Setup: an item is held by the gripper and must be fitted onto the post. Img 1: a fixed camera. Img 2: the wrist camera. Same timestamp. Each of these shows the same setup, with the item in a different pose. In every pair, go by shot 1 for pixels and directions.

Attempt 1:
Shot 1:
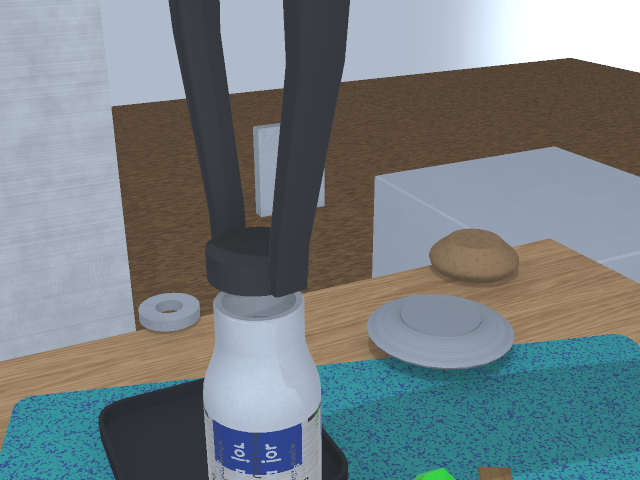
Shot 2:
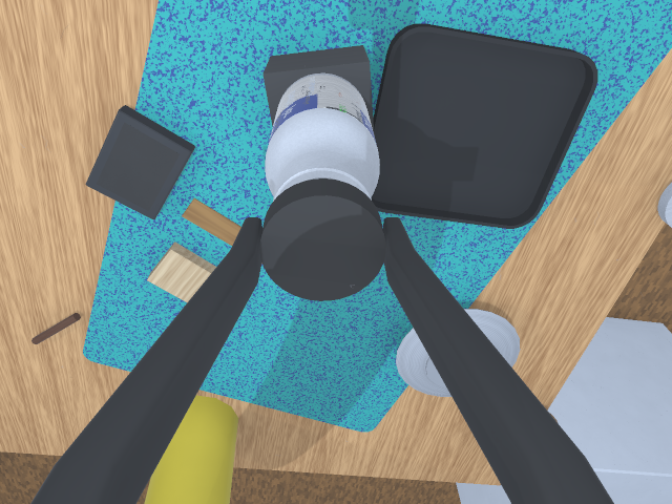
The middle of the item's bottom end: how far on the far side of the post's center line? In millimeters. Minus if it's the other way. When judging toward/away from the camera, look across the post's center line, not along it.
0.0
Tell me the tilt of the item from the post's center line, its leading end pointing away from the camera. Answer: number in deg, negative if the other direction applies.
0
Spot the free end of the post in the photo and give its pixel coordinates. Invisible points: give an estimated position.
(258, 299)

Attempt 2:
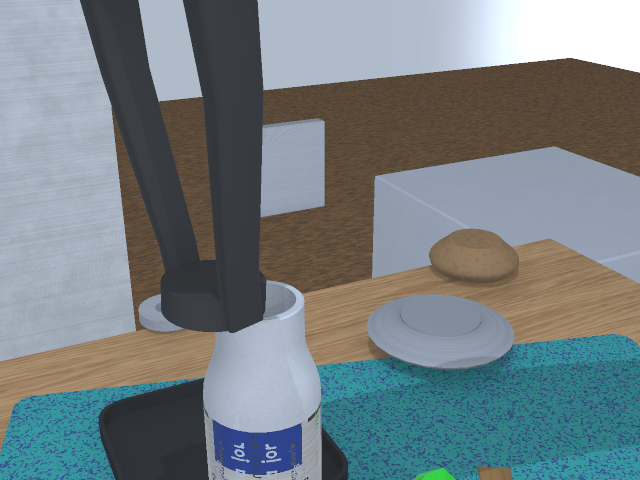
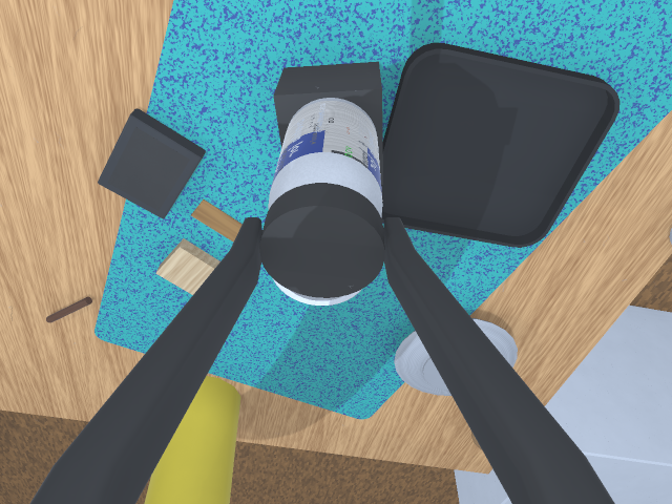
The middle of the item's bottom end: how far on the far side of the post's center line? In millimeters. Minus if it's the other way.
-7.6
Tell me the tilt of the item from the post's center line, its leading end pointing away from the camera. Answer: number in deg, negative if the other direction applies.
-2
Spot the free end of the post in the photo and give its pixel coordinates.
(258, 299)

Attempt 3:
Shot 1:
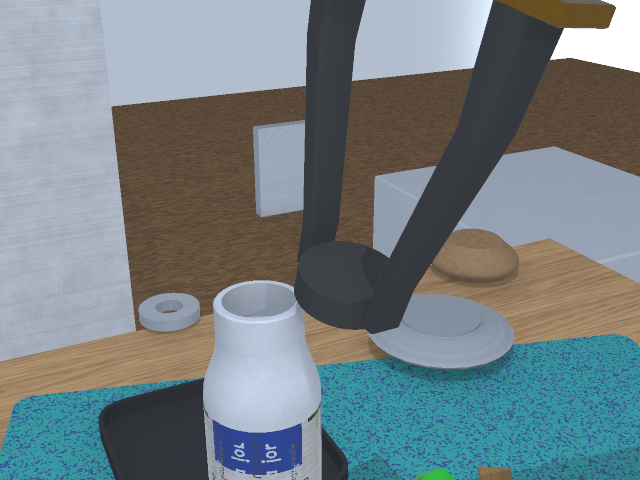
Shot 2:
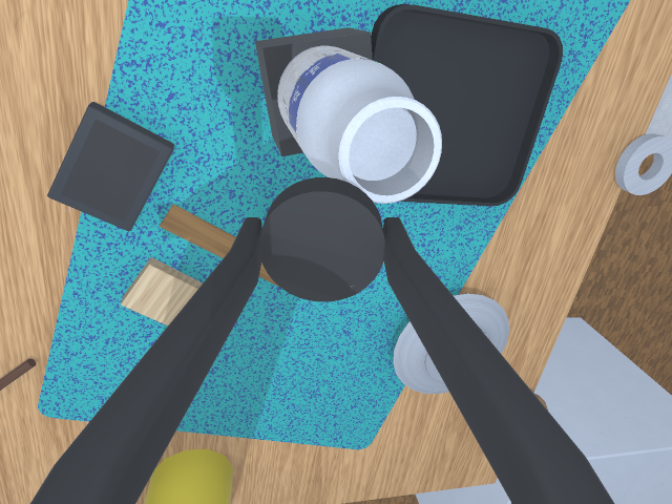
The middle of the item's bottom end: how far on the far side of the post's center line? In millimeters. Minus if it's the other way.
-7.3
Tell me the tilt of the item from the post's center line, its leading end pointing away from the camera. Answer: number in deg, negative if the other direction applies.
+11
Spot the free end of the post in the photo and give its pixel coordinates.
(258, 299)

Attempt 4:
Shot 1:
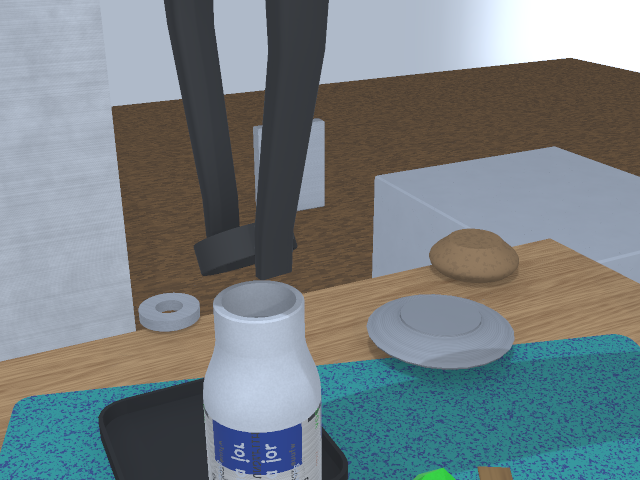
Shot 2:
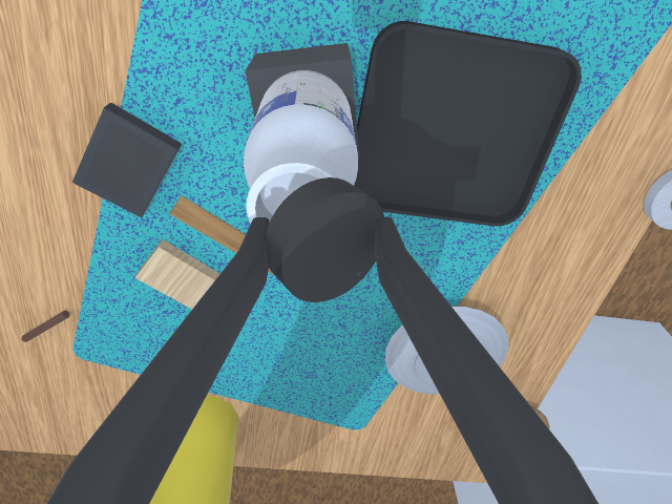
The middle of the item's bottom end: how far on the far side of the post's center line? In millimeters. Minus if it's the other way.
+6.5
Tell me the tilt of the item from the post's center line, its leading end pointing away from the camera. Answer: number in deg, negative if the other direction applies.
-30
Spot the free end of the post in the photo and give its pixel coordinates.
(258, 299)
